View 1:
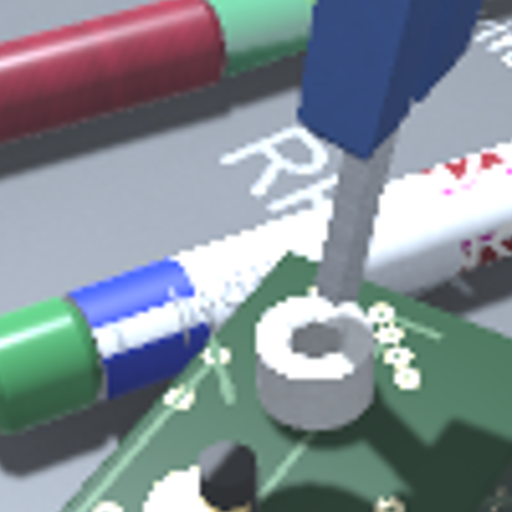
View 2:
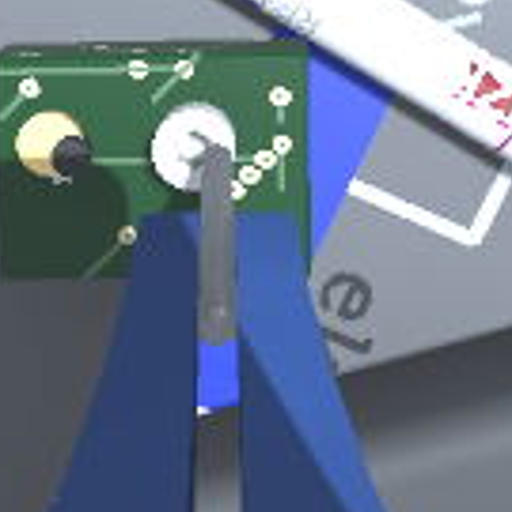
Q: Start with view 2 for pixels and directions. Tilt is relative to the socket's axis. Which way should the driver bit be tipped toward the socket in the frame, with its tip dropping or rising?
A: dropping
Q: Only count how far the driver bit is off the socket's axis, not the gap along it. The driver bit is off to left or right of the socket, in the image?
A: Right
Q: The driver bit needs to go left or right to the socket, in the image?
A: Left
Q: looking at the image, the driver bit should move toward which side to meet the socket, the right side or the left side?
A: the left side
